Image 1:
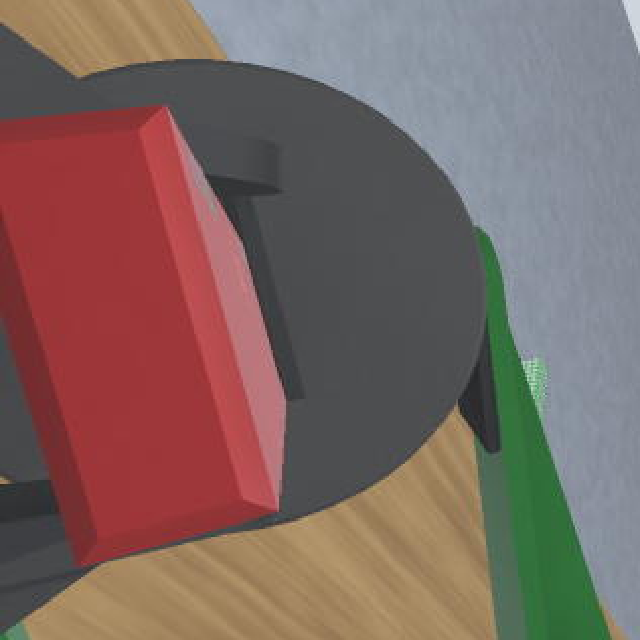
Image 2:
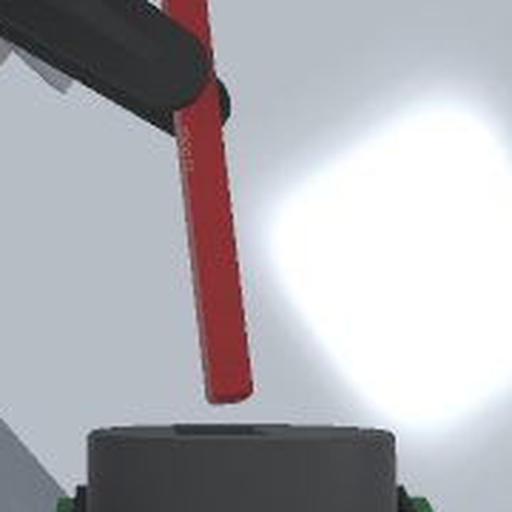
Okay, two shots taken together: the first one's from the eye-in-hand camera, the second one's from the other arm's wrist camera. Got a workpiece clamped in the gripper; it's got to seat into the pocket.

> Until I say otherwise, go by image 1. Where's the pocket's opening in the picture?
[196, 303]
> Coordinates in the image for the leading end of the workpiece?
[227, 331]
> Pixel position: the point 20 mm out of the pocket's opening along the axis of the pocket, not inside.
[212, 308]
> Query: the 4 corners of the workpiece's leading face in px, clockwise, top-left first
[181, 265], [234, 256], [272, 395], [220, 407]
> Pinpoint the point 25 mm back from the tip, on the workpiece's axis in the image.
[212, 331]
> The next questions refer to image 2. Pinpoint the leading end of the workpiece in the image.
[229, 402]
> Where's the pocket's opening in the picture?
[217, 430]
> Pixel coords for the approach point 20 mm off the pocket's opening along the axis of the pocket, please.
[217, 310]
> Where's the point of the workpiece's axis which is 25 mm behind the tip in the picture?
[212, 253]
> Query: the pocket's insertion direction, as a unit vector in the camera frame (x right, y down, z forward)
[0.00, 1.00, -0.06]
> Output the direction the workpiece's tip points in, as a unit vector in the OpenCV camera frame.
[0.11, 0.99, -0.13]
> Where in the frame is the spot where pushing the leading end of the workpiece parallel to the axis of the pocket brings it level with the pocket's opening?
[229, 431]
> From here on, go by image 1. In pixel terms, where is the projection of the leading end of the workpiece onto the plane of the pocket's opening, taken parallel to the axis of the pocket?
[223, 329]
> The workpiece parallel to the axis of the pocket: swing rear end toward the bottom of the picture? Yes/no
Yes
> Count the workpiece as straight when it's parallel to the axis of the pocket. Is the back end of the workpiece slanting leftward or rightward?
It slants leftward.
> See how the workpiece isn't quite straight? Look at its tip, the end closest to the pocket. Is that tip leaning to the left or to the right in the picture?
Right
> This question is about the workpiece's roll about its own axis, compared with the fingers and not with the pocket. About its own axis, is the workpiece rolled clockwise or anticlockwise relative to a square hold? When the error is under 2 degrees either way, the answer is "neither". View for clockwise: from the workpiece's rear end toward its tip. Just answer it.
Anticlockwise
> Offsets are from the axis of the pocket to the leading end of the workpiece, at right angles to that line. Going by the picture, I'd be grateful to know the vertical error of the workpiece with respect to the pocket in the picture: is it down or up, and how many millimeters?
Down, 2.8 mm
